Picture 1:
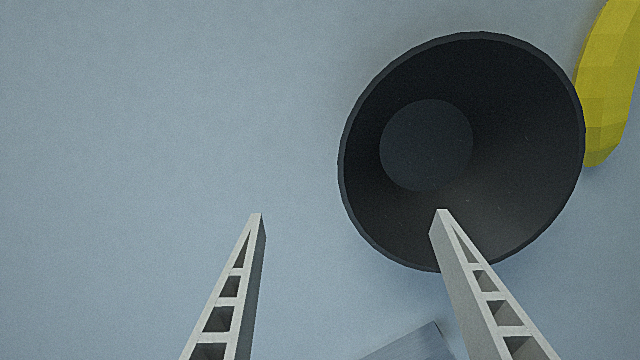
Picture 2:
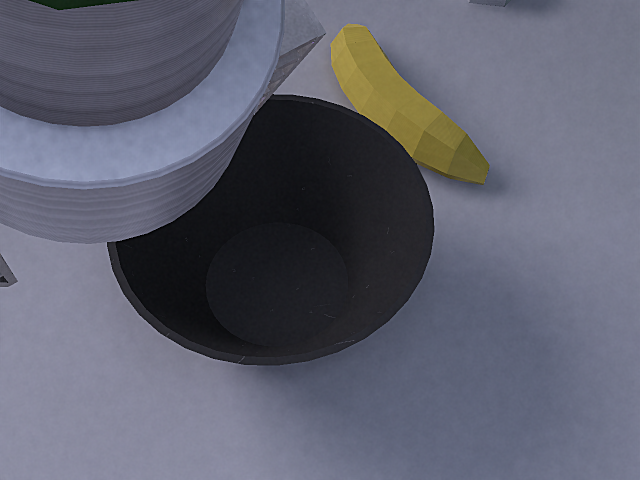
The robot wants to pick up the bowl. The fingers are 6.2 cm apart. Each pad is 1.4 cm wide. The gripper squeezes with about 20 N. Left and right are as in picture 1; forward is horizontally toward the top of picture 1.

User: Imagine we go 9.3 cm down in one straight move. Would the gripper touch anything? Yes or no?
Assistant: No
